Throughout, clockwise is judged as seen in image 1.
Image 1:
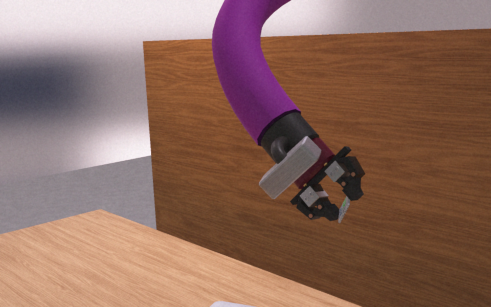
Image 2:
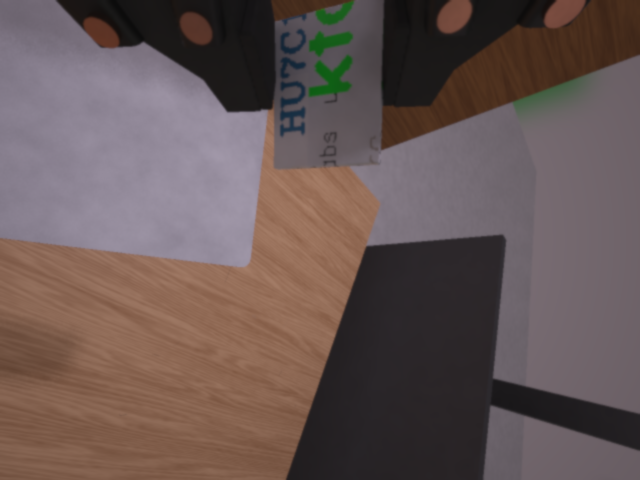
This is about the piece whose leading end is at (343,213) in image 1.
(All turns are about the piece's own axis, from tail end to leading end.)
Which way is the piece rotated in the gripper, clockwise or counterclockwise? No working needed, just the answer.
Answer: counterclockwise

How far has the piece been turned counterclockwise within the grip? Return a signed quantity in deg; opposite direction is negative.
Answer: 18

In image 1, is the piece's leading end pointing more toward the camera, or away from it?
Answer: toward
